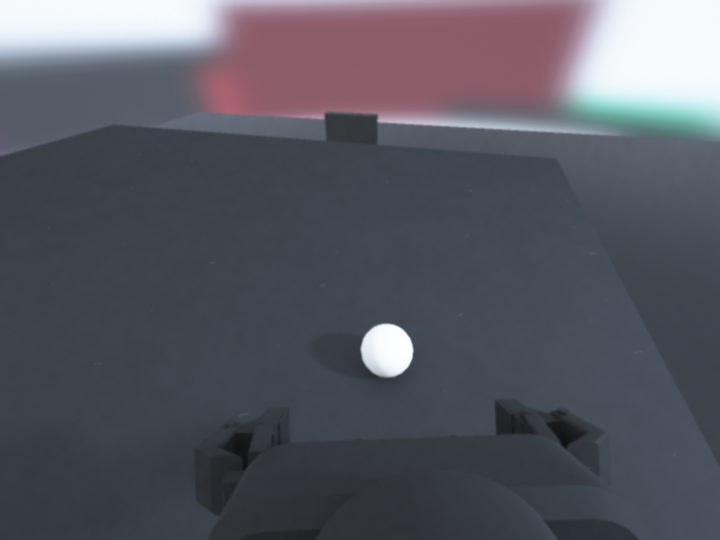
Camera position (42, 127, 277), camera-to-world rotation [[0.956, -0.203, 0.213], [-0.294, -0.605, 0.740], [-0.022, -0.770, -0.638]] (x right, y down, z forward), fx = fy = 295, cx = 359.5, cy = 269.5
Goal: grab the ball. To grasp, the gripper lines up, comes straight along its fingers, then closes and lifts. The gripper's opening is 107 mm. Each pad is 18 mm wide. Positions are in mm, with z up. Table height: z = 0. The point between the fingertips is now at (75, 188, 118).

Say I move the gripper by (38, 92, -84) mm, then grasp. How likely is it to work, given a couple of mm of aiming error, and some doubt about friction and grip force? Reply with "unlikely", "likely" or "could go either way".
could go either way

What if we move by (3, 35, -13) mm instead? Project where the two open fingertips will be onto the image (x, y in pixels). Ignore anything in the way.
(291, 378) and (459, 372)

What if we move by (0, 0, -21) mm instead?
(296, 440) and (485, 433)

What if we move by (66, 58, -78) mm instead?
(373, 374) and (494, 370)

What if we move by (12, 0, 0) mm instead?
(312, 417) and (514, 409)

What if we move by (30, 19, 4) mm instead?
(336, 373) and (520, 367)

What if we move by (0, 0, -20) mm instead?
(295, 440) and (485, 433)

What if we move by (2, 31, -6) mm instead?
(288, 376) and (462, 370)

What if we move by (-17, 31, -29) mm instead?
(264, 404) and (430, 399)
